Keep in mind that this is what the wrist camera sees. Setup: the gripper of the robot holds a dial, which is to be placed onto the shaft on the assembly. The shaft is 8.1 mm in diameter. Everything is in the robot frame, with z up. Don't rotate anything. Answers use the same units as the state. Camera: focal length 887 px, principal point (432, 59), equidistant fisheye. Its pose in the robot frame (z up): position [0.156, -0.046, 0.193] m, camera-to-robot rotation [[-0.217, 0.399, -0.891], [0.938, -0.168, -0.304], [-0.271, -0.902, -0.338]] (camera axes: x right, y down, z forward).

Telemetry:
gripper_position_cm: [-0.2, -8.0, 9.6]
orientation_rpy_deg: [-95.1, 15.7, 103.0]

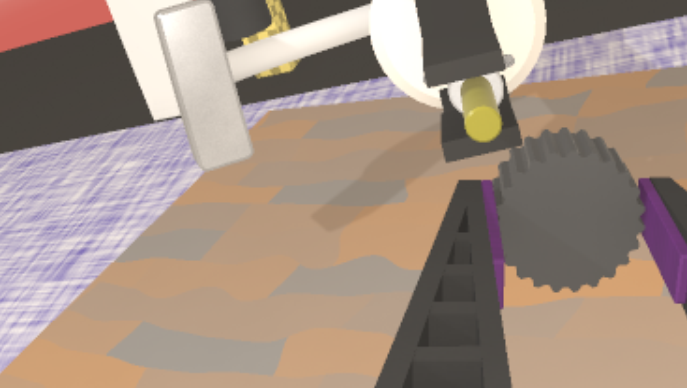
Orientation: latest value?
[-95.1, 15.7, 103.0]
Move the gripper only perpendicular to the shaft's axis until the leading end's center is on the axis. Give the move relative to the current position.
[0.0, -1.3, 2.0]
